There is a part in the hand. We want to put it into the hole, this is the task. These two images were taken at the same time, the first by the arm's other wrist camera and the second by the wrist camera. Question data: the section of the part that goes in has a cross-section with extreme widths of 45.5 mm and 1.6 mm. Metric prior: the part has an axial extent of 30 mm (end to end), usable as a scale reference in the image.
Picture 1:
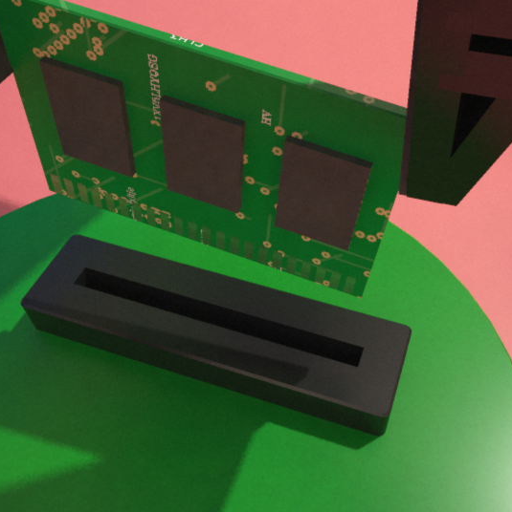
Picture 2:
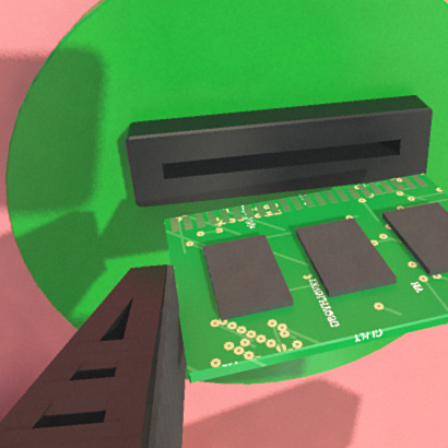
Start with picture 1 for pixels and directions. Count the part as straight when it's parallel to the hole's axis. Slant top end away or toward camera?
away
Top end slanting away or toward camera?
toward
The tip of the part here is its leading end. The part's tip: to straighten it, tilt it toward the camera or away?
Toward, by 4°.
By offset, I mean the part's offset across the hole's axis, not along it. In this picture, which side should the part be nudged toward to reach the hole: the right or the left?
It should be nudged toward the left.
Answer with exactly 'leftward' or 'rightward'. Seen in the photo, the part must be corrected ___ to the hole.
leftward
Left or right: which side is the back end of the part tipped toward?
Right
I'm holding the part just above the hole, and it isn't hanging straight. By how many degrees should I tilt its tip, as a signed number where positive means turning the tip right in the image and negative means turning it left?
6°
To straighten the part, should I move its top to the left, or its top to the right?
Top to the left
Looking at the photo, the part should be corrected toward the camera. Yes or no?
Yes
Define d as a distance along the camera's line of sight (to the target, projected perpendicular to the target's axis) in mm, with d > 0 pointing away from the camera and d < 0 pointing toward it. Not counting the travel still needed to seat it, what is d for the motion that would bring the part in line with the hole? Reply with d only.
-1.2
